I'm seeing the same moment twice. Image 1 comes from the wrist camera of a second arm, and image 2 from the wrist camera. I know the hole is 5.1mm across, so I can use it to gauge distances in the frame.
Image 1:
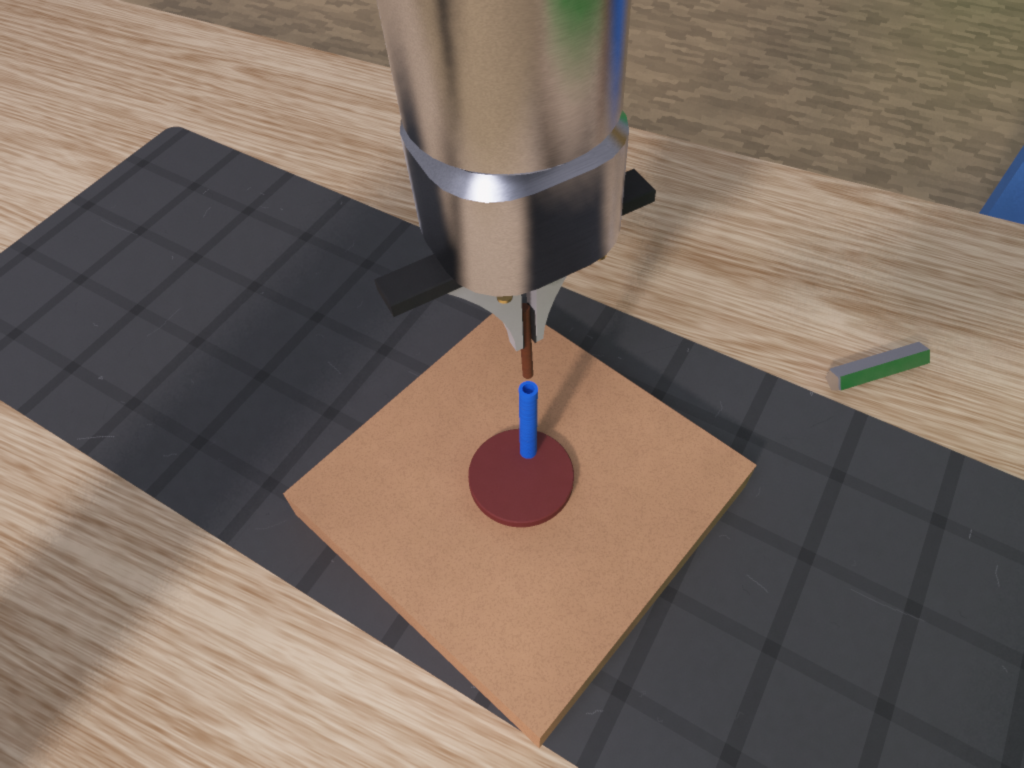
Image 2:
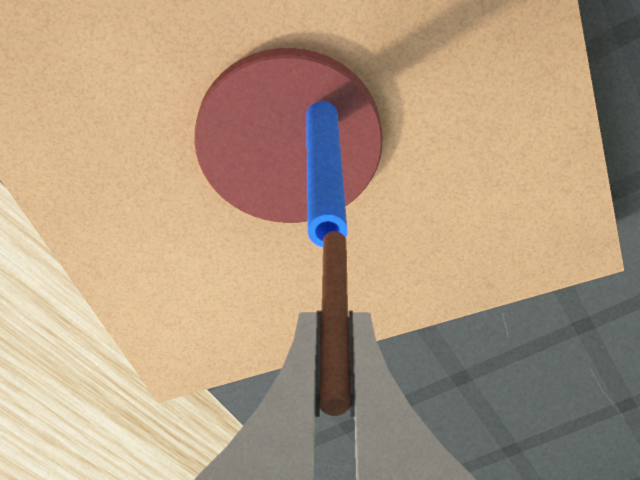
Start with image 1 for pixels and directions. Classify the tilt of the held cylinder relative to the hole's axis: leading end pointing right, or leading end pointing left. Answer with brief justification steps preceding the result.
Leading end at (528, 375)
30 mm back along its center line: (525, 330)
If it were straight, that would be at (527, 329)
The difference has a component of 2.9 px left
At about 2.62 px/mm, that's 2.9 / 2.62 = 1.1 mm
Its tail end leans asin(1.1 / 30) = 2° that way, so its leading end points right
Answer: right
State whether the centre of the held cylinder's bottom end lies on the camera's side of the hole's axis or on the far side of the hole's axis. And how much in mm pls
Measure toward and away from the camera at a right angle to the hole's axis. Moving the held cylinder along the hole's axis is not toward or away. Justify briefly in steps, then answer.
Image 1: leading end at (528, 375), hole at (528, 388)
Image 2: leading end at (334, 239), hole at (327, 231)
Let g be the gap along the axis, d the offset away from image 1's camera, and s the offset to the right in image 1
s ≈ -0.1 mm
In image 1 it looks 5.7 mm out along the axis: 0.56 g + 0.83 d = 5.7
In image 2 it looks 1.7 mm out along the axis: 0.57 g - 0.7 d + 0.43 s = 1.7
Solving: g = 6.3 mm, d = 2.6 mm
Answer: 2.6 mm to the far side
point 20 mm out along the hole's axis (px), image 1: (528, 360)
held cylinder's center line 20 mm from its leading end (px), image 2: (334, 305)
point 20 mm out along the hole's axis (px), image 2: (330, 294)
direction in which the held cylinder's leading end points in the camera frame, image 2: [0.00, -0.56, 0.83]
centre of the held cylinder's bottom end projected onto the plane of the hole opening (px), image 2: (333, 221)
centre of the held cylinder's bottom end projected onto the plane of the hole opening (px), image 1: (528, 383)
